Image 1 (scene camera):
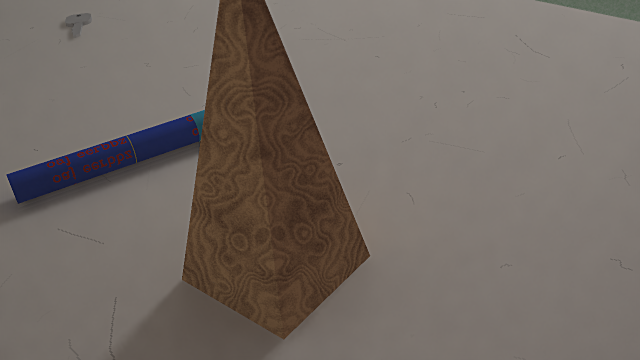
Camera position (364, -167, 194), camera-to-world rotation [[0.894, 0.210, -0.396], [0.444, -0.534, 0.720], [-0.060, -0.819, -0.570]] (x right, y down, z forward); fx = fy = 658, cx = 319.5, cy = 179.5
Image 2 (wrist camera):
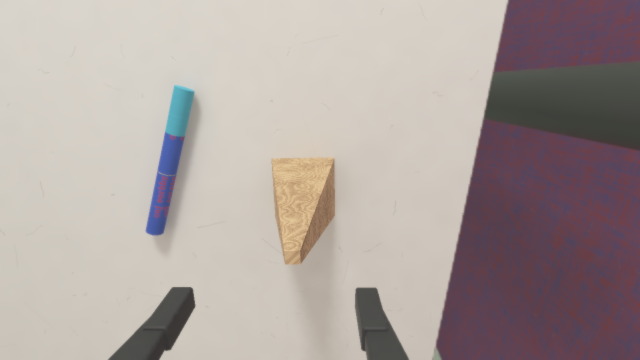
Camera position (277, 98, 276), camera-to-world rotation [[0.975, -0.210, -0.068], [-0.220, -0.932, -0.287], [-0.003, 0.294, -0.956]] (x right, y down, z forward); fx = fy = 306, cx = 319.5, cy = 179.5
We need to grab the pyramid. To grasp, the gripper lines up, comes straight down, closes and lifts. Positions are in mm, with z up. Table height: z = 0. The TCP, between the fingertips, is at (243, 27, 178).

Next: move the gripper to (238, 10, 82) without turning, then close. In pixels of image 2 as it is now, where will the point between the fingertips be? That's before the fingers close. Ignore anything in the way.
(293, 228)

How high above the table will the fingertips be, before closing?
82 mm

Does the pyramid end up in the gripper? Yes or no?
Yes

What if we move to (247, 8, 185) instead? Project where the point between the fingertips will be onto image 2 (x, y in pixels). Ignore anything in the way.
(293, 350)

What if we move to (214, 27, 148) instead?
(223, 268)

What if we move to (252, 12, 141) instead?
(309, 270)

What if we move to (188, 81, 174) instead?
(85, 192)

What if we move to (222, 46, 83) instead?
(257, 185)
